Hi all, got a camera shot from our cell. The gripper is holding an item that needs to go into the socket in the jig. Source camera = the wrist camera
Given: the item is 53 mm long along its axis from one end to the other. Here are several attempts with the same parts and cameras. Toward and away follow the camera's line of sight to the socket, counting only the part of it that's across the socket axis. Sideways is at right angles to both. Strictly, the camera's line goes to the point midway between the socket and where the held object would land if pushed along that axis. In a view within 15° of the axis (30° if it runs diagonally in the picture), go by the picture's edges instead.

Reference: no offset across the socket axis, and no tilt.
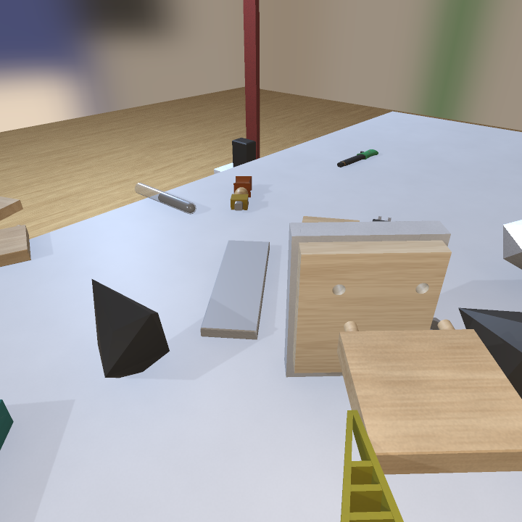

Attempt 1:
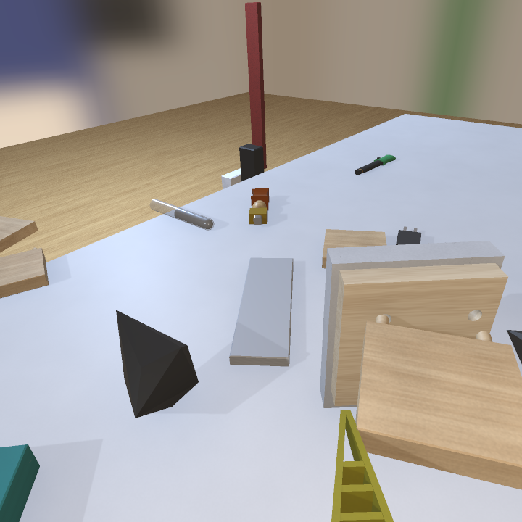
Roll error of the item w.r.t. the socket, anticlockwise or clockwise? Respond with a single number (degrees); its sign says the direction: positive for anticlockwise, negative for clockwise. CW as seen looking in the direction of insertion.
-2.1
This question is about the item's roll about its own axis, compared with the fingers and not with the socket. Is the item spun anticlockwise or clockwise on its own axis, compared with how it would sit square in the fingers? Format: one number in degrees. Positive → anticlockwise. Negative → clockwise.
0.1
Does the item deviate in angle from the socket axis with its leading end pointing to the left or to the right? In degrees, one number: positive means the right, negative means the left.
14.4
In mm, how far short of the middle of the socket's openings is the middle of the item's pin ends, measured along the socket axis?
7 mm

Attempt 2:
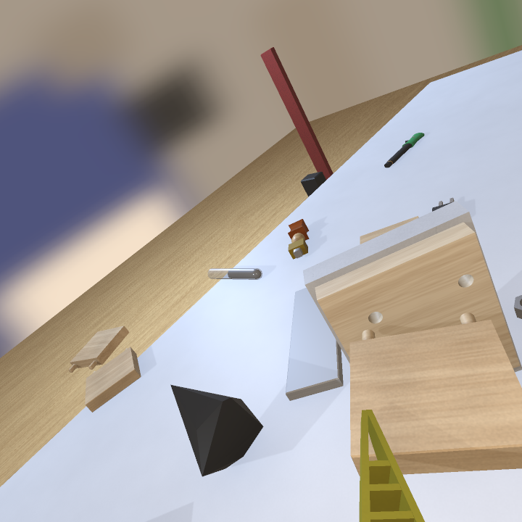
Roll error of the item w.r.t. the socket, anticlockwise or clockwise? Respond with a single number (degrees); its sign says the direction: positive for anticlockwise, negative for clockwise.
-7.5
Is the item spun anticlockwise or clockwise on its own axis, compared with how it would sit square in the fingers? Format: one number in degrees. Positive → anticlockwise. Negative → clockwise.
21.4
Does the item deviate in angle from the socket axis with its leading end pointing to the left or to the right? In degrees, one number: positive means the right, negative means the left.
10.0
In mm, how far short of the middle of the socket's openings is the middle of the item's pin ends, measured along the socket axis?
6 mm

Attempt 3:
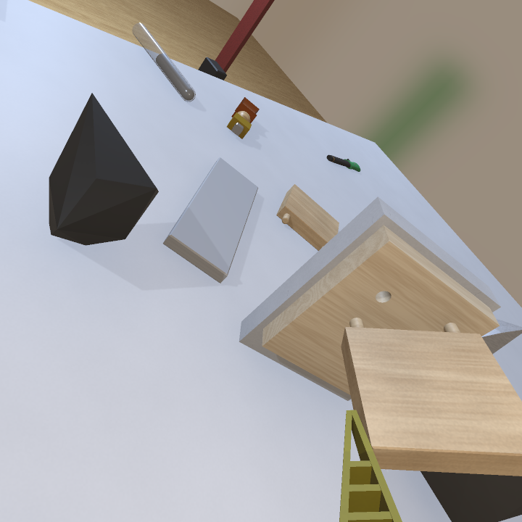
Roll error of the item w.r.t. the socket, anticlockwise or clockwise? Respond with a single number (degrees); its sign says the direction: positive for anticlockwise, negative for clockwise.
35.2
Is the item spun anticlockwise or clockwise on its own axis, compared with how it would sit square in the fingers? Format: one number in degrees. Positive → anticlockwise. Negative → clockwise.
-2.9
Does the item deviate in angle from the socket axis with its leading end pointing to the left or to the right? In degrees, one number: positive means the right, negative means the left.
-3.3
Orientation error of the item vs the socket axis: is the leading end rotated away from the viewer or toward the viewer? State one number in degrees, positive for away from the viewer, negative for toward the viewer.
4.2
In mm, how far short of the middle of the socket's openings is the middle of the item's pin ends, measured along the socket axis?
1 mm

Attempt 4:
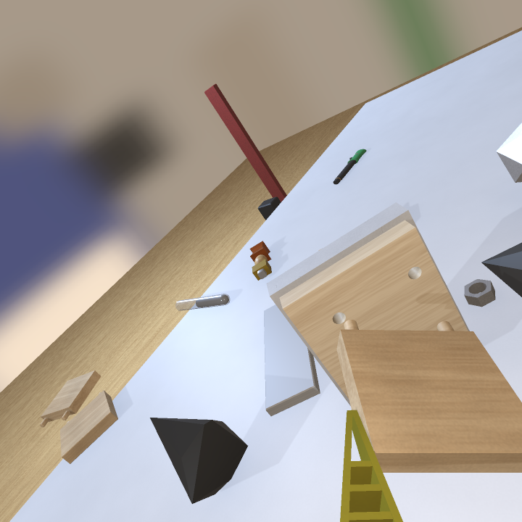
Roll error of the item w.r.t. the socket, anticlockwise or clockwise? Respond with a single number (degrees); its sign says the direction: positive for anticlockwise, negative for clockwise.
-34.5
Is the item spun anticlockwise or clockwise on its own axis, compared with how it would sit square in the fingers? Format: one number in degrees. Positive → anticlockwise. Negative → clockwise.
-2.4
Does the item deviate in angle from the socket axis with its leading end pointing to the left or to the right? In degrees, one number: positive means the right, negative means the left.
9.2
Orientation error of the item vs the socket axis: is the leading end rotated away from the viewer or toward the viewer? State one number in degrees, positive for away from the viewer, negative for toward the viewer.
-4.9
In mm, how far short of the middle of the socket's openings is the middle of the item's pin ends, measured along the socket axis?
16 mm

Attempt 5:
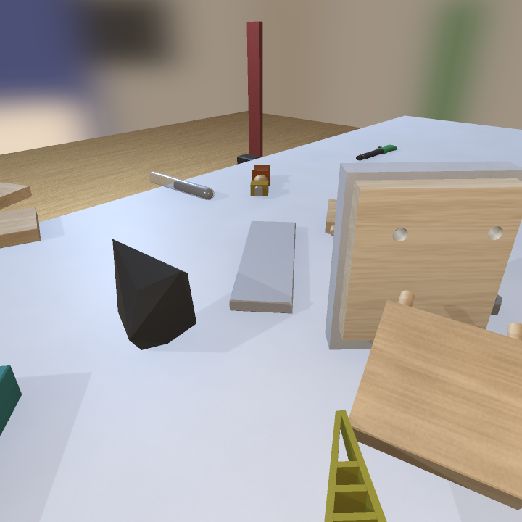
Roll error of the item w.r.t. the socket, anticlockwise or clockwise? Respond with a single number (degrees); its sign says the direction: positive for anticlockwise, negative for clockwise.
0.0
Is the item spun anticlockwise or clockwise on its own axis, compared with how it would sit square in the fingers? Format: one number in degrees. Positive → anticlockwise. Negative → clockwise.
5.5
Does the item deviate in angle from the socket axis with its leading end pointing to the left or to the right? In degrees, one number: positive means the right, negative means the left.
34.4
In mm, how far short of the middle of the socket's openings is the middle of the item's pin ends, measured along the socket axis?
20 mm

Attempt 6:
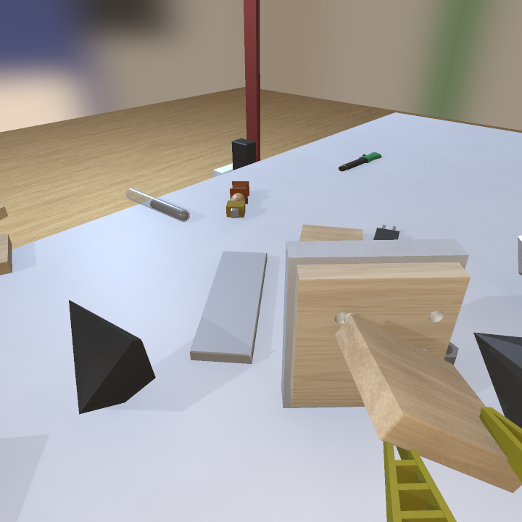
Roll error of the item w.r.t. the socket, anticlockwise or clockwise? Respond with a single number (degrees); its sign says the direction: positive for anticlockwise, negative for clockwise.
-30.8
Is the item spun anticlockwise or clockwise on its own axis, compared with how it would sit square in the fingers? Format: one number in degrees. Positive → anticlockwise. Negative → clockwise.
-30.5
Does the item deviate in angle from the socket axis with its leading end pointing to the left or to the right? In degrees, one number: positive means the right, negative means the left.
-6.5
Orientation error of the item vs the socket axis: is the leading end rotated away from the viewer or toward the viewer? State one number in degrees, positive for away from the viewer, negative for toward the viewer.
5.9
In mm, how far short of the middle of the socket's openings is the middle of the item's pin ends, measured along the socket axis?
1 mm

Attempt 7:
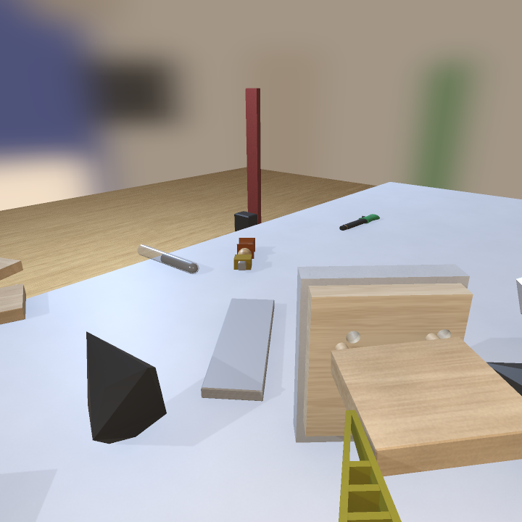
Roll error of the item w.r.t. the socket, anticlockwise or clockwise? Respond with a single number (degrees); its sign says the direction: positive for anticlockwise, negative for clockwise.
3.3
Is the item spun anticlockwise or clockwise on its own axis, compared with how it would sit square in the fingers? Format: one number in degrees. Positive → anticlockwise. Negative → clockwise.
3.4
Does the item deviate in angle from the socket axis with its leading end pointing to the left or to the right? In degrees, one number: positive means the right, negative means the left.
-4.2
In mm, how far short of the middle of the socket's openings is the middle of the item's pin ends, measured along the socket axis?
2 mm
